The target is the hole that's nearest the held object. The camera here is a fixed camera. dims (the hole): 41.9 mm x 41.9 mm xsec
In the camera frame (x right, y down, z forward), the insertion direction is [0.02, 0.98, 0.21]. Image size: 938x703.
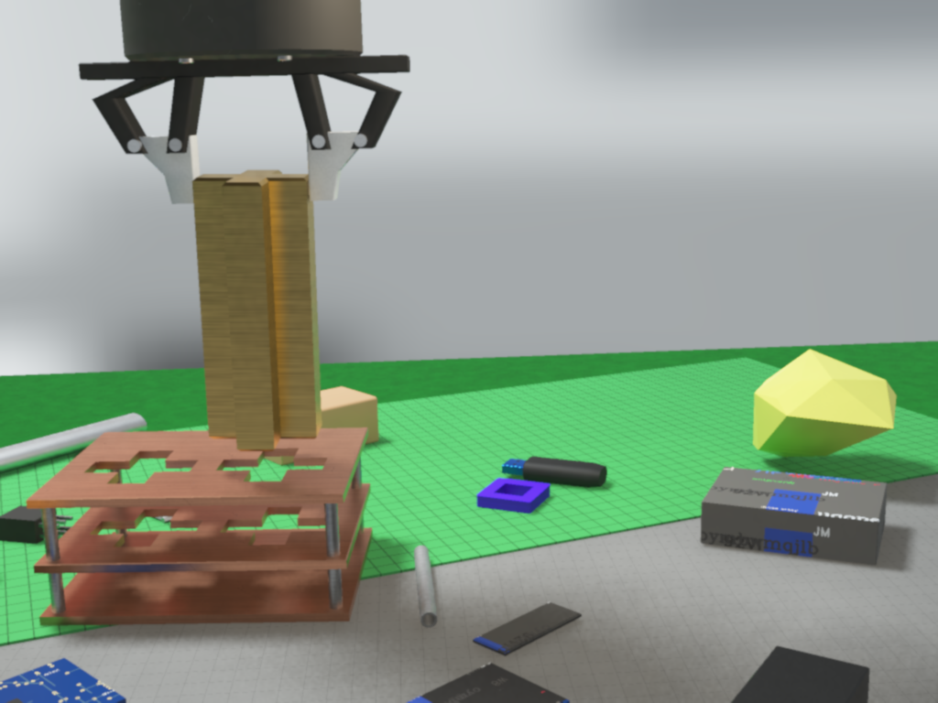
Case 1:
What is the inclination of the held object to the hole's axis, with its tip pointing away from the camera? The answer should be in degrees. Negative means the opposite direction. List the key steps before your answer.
If it were straight, the held object would be seen about 74° from end-on
It's seen about 71° from end-on
Its top leans 74 - 71 = 3° towards the camera, so its tip points away from the camera
Answer: 3
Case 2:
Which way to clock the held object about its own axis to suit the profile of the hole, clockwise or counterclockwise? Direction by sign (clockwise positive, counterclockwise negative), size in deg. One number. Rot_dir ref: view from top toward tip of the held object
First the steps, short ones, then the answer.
Across its tip, its midline runs from [216, 433] to [316, 434]
Matched to the hole, that would run from [216, 433] to [316, 434]
So it's rolled about 0°
Answer: 0
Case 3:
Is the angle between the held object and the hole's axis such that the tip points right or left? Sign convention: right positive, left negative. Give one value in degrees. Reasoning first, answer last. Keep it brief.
Tip at [266, 433]
50 mm back along its center line: [259, 308]
If it were straight, that would be at [258, 307]
The difference has a component of 1.5 px right
At about 2.68 px/mm, that's 1.5 / 2.68 = 0.6 mm
Its top leans asin(0.6 / 50) = 1° that way, so its tip points left
Answer: -1
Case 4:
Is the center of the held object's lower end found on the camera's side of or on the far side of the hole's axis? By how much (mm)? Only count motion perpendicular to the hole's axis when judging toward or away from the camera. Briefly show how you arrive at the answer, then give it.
Tip at [266, 433], hole at [272, 464]
Gap along the axis ≈ 13.8 mm
Pushed straight in, it lands at [268, 467]
Its miss has a component of 3.4 px towards the camera
Scale that way ≈ 0.77 px/mm
Offset = 3.4 / 0.77 = 4.4 mm
Answer: camera's side, 4.4 mm
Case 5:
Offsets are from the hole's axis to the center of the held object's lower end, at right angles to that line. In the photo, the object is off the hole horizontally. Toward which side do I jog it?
The right side
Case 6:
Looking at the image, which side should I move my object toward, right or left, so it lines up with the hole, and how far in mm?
Right, 1.6 mm
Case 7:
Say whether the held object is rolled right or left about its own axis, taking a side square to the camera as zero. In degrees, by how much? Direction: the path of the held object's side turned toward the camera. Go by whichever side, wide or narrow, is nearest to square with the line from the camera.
left, 12°
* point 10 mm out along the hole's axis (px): [270, 439]
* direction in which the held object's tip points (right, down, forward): [0.00, 0.96, 0.27]
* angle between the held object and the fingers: 3°
